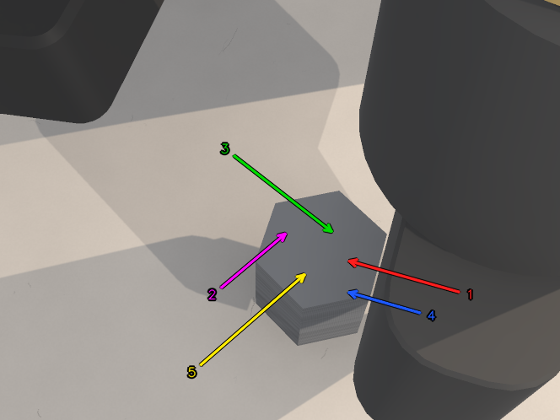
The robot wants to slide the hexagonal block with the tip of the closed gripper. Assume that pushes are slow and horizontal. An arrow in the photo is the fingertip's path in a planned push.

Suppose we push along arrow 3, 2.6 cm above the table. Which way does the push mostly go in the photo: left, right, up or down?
right

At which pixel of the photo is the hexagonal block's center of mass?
(317, 270)

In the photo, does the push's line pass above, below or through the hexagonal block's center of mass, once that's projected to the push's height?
Above it

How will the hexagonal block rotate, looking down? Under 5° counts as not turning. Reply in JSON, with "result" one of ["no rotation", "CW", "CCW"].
{"result": "CW"}
